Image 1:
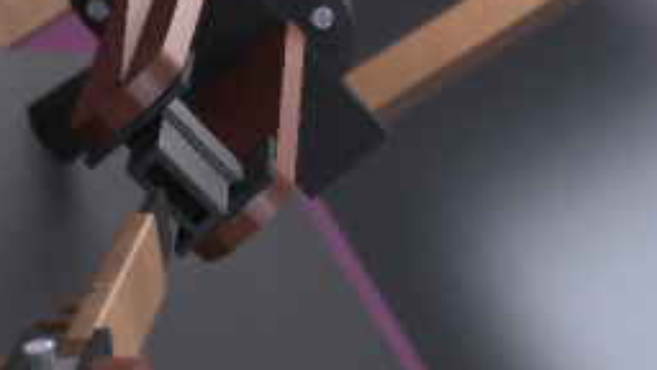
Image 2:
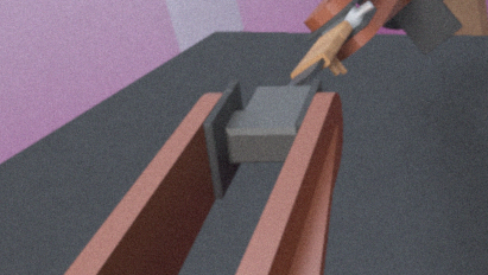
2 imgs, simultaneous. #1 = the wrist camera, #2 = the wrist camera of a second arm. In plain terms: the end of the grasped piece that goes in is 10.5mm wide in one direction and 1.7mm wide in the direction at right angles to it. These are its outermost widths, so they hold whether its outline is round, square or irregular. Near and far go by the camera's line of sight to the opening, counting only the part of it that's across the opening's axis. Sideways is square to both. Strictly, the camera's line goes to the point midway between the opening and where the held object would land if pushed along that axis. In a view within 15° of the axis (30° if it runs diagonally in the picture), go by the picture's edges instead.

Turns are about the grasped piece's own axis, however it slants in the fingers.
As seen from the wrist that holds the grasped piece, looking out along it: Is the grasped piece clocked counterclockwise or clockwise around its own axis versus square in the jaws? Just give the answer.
Counterclockwise
